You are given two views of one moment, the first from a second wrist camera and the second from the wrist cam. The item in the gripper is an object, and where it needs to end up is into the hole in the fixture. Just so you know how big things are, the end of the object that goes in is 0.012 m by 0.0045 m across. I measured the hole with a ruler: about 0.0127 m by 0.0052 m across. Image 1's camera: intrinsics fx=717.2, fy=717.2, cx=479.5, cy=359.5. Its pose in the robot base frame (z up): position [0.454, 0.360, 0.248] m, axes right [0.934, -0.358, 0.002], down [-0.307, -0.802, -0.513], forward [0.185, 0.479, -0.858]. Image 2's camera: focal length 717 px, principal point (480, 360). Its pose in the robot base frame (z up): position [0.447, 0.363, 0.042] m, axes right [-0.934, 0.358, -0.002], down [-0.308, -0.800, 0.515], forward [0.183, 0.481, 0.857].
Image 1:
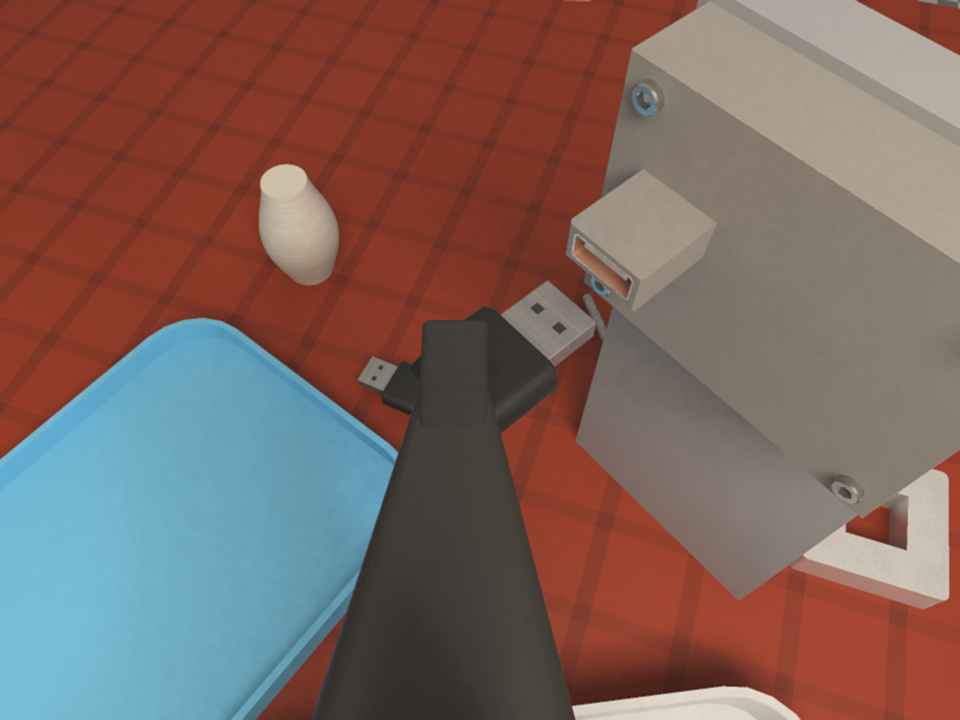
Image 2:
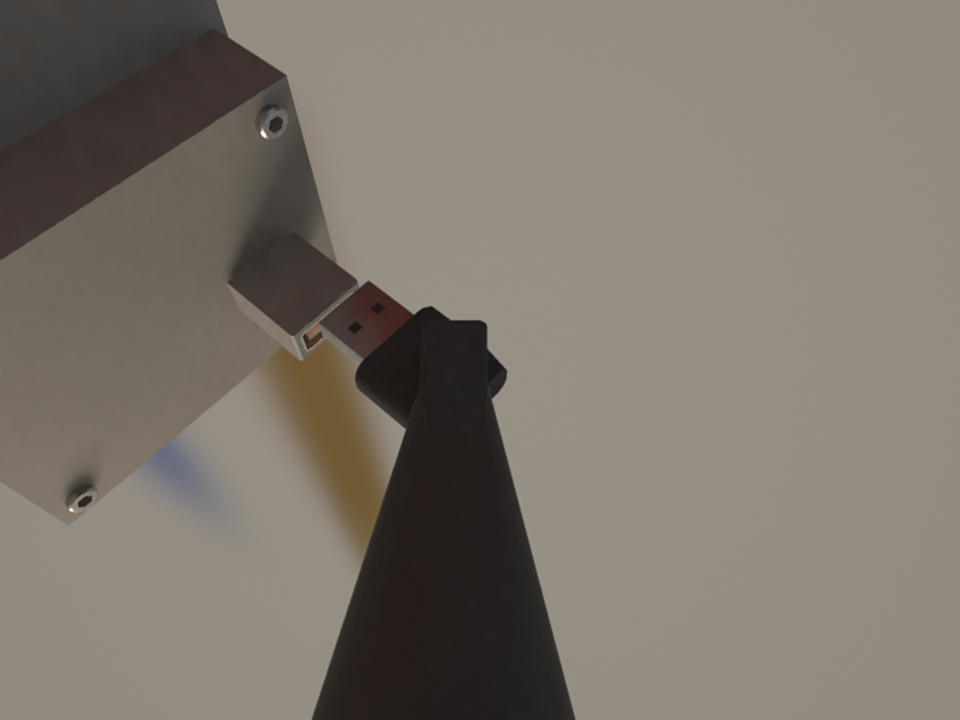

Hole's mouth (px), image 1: (601, 266)
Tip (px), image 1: (570, 307)
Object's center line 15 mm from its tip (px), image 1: (507, 356)
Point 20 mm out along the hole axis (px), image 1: (512, 332)
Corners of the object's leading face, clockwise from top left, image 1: (547, 279), (597, 321), (593, 336), (545, 294)
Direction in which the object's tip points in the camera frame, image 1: [0.75, -0.57, 0.34]
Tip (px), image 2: (345, 307)
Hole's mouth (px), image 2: (330, 321)
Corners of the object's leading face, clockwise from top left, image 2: (317, 321), (368, 279), (371, 294), (322, 336)
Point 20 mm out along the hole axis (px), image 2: (407, 383)
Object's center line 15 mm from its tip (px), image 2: (406, 355)
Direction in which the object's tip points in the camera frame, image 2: [-0.75, -0.57, 0.34]
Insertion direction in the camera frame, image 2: [-0.75, -0.56, 0.34]
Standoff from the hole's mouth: 5.0 mm
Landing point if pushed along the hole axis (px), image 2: (326, 292)
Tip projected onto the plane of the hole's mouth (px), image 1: (590, 292)
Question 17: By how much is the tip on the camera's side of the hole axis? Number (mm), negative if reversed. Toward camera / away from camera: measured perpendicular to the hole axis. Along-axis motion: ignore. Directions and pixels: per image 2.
+7.4
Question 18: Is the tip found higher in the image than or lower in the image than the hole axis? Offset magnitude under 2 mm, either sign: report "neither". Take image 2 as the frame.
Higher
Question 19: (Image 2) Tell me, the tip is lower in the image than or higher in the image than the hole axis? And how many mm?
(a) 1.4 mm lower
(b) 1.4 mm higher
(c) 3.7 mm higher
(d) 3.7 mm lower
c
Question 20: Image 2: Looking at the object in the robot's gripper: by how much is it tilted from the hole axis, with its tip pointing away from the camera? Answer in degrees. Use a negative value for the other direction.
0
